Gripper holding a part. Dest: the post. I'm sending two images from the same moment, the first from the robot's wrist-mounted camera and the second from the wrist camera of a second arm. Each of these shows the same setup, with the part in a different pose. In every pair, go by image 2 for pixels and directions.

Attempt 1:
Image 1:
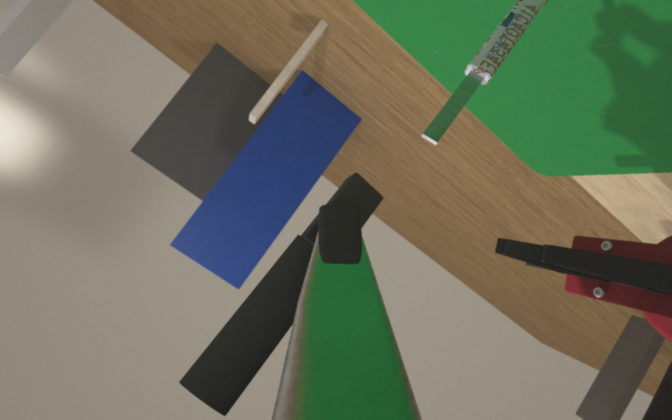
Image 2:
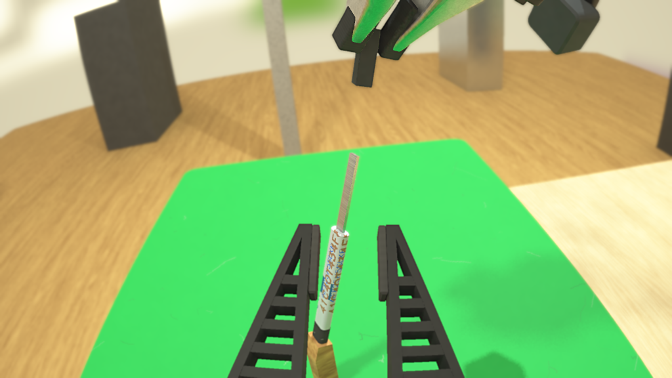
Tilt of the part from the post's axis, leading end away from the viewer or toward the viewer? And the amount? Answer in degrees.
1° away

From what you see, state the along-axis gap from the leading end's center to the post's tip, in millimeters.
27.7

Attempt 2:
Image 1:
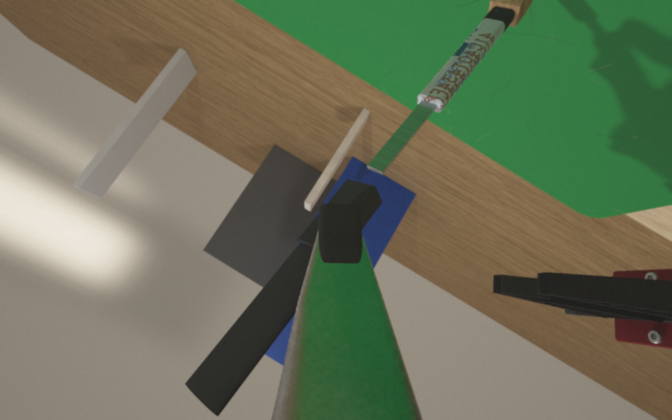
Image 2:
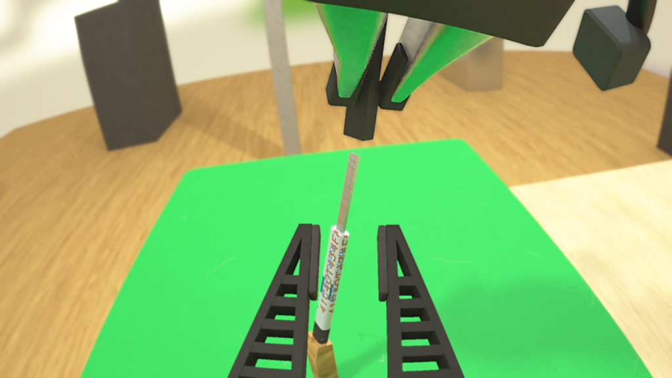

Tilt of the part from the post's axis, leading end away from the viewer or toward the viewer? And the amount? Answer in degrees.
1° away

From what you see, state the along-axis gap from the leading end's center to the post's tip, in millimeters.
7.7

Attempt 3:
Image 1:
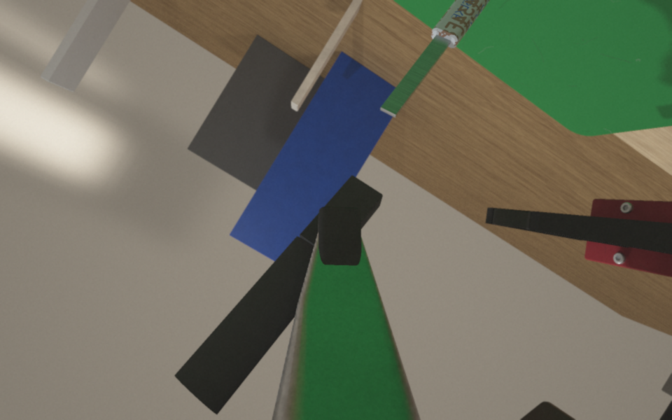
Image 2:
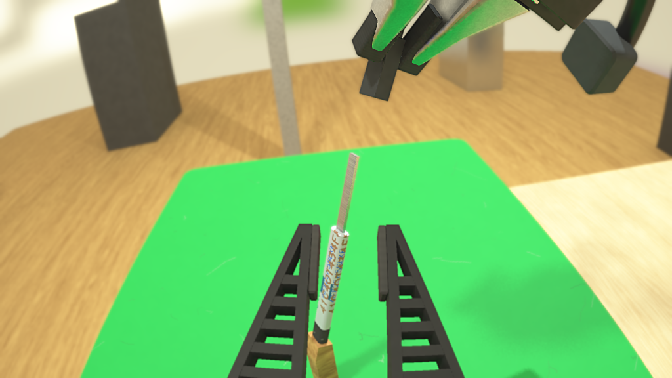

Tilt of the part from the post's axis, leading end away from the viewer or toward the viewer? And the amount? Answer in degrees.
6° toward

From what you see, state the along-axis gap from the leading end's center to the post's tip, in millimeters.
25.1
